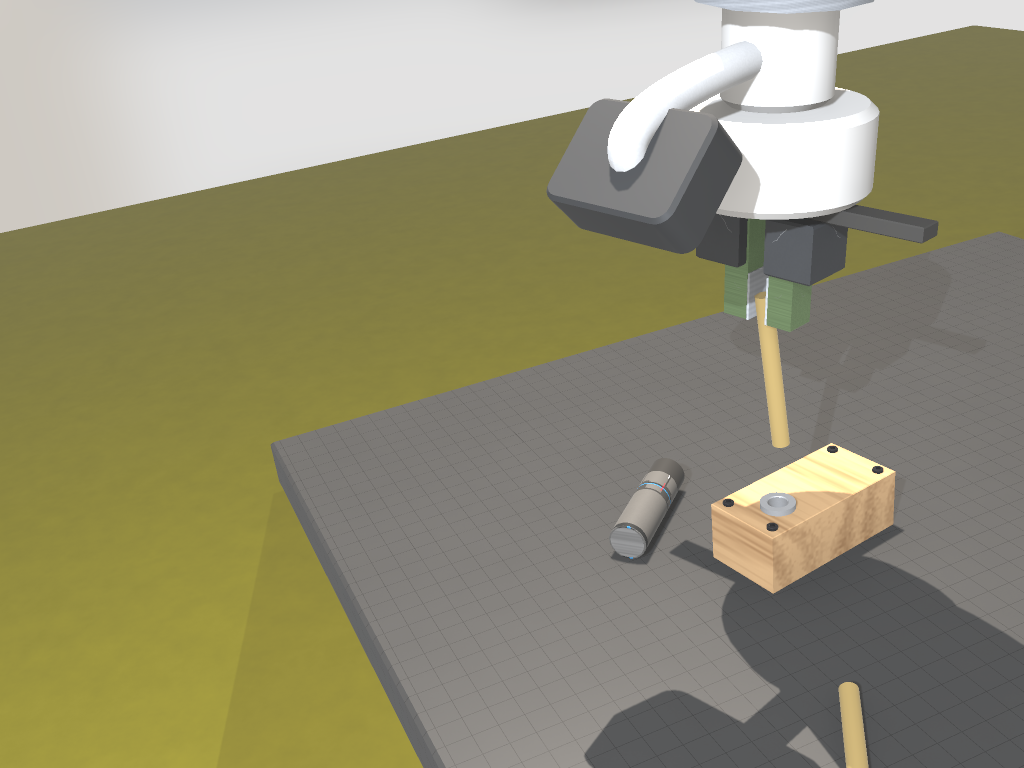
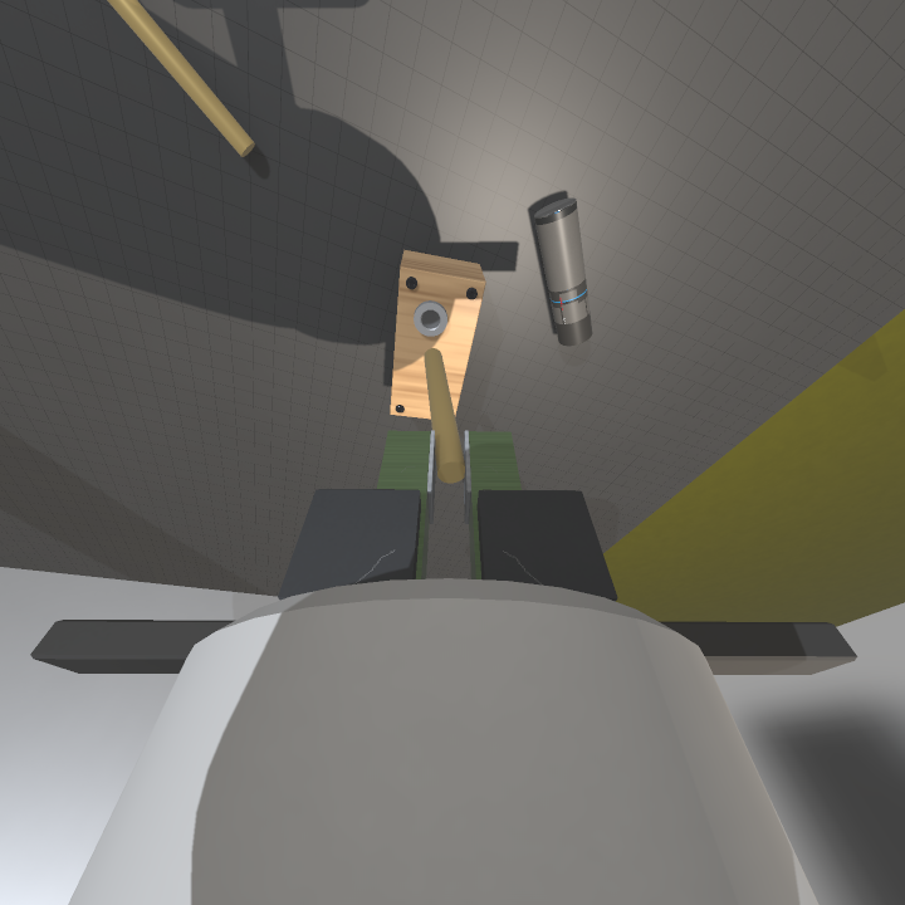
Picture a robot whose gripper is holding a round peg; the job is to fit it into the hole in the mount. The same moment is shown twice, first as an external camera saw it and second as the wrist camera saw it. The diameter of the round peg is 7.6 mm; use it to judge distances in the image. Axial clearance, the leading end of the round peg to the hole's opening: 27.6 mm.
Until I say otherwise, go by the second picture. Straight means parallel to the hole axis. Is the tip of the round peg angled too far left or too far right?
Too far left
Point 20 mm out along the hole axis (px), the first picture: x=777, y=463
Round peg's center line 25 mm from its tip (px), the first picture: x=775, y=393
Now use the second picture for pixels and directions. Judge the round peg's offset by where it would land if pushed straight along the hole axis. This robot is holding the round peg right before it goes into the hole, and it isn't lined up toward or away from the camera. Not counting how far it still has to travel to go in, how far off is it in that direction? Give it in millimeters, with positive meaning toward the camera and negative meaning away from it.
-4.3 mm
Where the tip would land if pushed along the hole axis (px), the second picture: x=432, y=329
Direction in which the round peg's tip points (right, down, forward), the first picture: [0.20, 0.88, 0.42]
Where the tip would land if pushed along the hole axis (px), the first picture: x=781, y=496
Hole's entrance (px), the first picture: x=777, y=501
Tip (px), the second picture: x=433, y=356
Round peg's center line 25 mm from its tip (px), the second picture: x=437, y=386
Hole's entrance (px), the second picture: x=430, y=320
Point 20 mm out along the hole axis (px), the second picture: x=430, y=339
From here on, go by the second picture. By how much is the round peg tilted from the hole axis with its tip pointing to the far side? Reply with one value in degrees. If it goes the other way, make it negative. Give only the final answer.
+4
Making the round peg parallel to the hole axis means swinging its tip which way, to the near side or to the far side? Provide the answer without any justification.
Near side
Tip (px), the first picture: x=781, y=443
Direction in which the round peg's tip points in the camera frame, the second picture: [-0.11, -0.63, 0.76]
